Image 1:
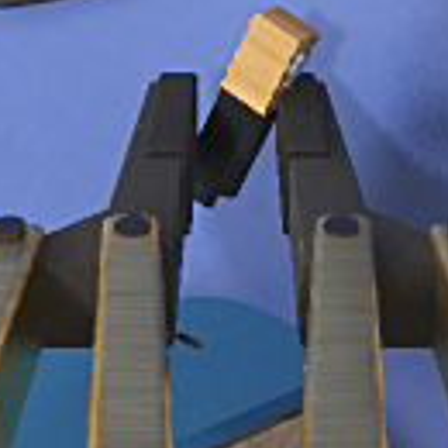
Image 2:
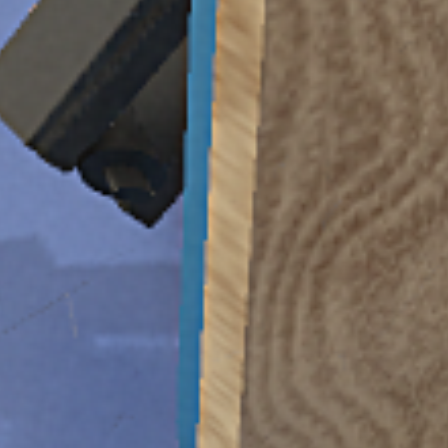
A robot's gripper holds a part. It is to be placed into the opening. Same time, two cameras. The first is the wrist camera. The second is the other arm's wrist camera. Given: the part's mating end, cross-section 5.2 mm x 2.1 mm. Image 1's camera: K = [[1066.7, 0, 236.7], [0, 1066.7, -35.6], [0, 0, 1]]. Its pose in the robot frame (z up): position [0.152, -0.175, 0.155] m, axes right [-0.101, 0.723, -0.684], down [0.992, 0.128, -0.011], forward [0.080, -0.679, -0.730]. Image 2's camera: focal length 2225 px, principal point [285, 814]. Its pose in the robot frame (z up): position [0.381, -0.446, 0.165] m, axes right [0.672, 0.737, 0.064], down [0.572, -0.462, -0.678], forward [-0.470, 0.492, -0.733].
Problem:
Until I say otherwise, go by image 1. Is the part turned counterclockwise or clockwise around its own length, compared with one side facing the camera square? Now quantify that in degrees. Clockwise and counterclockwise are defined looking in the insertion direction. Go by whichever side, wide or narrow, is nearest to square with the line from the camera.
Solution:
Hard to tell from this view: somewhere between 36° clockwise and 17° counterclockwise. I'd look again from closer, or from another side.
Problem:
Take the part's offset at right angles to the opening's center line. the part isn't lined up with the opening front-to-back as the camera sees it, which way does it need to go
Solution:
back, away from the camera
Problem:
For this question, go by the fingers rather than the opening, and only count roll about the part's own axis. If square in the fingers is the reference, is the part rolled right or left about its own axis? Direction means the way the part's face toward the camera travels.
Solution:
left
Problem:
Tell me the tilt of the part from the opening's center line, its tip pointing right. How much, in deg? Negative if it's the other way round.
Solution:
-16
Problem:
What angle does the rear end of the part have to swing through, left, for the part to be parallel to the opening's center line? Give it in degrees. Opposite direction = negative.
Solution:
16
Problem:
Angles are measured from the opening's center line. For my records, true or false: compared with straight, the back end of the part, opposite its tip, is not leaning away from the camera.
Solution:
True
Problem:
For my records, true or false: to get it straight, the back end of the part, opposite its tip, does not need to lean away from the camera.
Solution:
False
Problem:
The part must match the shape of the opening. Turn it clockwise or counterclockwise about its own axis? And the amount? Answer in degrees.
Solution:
Unclear from this view: probably between 36° clockwise and 8° clockwise. A closer look or another angle would help.
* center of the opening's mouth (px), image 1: [189, 340]
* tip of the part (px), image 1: [200, 200]
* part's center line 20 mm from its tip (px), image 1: [246, 107]
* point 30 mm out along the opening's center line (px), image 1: [212, 177]
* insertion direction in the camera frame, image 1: [-0.14, 0.98, 0.12]
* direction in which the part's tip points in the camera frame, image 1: [-0.40, 0.85, 0.35]
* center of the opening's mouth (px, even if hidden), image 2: [276, 319]
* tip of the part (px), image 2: [133, 195]
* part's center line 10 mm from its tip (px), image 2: [111, 150]
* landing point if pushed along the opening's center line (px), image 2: [277, 304]
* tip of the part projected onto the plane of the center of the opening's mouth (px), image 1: [180, 343]
